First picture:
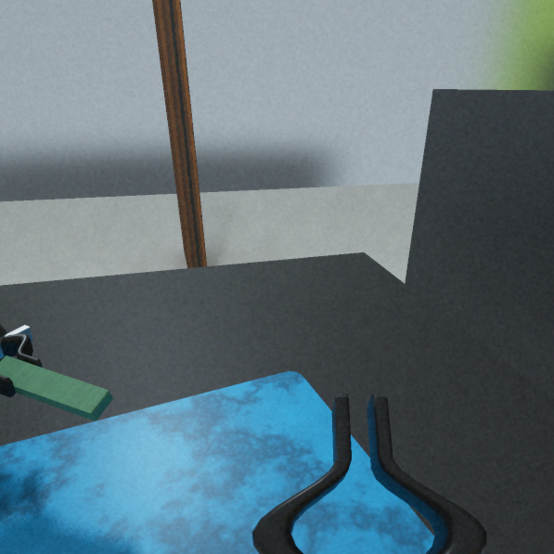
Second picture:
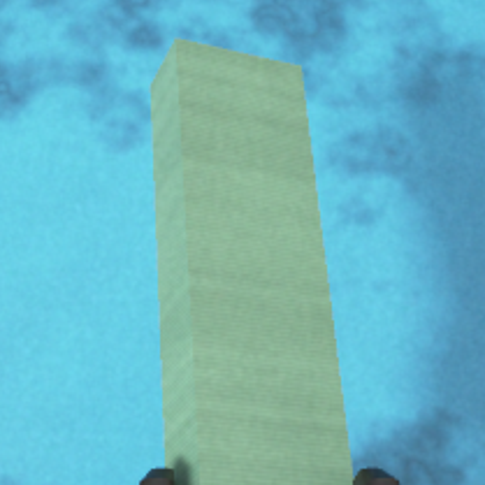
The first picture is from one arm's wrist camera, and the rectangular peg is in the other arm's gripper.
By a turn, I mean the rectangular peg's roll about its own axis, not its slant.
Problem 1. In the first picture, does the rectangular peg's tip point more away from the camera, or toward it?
toward
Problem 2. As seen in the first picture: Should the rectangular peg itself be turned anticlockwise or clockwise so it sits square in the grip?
clockwise
